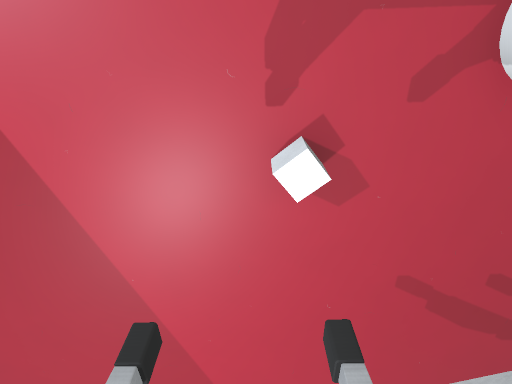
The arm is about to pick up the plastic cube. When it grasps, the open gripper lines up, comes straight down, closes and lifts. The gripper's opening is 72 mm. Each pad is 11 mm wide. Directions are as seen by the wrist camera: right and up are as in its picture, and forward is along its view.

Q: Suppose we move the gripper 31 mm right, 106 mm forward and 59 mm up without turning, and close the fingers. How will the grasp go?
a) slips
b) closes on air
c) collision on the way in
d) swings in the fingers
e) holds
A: a

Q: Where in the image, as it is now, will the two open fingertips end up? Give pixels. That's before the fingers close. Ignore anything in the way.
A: [242, 196] and [330, 194]

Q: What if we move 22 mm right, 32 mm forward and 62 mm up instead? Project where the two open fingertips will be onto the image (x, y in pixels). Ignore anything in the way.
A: [220, 192] and [350, 188]

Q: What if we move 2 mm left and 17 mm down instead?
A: [156, 369] and [320, 367]
